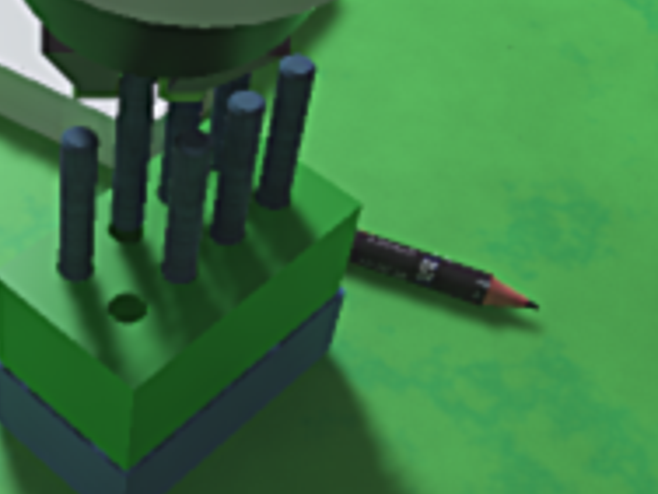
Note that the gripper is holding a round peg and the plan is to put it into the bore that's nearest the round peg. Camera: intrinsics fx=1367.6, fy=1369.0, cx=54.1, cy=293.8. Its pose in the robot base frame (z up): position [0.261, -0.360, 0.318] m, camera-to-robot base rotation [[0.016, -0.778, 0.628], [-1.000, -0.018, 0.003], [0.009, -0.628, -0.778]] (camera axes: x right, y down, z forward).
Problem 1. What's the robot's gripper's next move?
It's lined up and straight, so push it straight in.
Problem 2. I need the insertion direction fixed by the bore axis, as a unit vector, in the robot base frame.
[0.00, 0.00, -1.00]
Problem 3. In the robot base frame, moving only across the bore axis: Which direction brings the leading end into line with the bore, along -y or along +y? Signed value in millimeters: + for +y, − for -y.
0.0
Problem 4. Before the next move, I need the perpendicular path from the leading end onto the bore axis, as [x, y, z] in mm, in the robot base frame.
[0.1, 0.0, 0.0]
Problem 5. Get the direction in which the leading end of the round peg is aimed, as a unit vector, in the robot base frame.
[0.00, 0.00, -1.00]
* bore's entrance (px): (126, 229)
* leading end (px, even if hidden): (127, 221)
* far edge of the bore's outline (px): (127, 216)
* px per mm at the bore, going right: 4.0
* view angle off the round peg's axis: 42°
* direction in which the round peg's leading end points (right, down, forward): [-0.01, 0.63, 0.78]
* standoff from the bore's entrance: 3.2 mm
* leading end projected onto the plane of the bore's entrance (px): (126, 229)
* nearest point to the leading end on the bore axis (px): (127, 220)
